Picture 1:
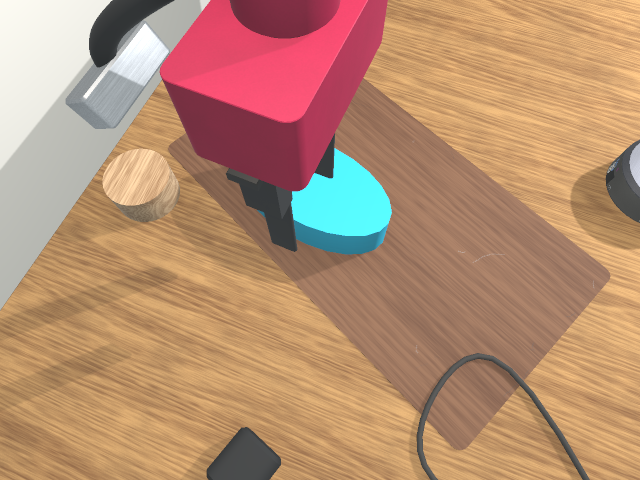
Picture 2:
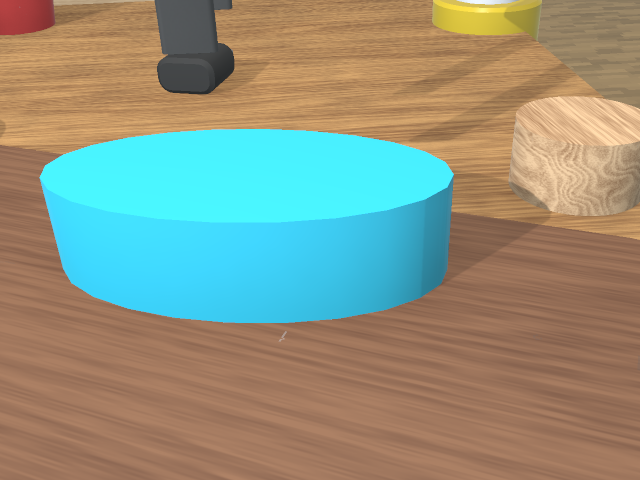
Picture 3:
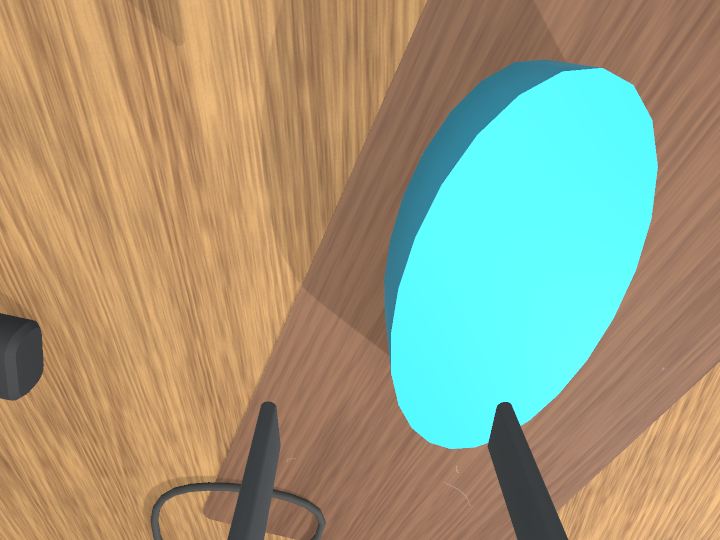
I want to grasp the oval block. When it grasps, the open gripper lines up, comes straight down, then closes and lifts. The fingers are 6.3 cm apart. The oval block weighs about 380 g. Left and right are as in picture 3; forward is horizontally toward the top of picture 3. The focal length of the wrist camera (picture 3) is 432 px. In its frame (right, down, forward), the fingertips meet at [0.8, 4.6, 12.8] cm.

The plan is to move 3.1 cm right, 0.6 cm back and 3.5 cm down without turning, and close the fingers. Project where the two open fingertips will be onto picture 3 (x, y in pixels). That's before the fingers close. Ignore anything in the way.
[377, 363] and [545, 364]

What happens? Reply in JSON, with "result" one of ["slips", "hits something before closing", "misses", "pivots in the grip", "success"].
{"result": "misses"}
